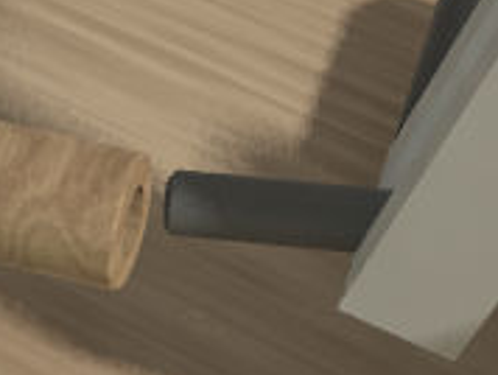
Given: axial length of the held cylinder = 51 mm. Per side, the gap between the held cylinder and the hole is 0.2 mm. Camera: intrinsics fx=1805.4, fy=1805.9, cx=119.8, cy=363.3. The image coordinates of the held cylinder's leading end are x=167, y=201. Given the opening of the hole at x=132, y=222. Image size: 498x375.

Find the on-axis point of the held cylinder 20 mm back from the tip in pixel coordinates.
x=334, y=217

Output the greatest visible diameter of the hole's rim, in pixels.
75 px

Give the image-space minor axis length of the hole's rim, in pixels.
15 px

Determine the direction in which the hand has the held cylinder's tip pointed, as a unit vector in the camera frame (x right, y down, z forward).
[-0.98, -0.11, 0.14]

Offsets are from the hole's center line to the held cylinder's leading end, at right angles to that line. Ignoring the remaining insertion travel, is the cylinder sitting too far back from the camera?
Yes.

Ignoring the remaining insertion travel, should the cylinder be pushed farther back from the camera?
No.

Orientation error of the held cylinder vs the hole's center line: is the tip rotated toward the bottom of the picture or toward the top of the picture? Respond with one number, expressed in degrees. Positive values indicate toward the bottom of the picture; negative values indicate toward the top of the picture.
7.0

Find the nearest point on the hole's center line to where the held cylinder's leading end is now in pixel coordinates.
x=137, y=223

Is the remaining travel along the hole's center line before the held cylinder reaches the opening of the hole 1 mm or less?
Yes

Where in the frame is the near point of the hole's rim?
x=125, y=220

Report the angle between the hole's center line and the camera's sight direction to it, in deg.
78.5 degrees

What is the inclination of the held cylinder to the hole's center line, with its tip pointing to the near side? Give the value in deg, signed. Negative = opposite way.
3.4
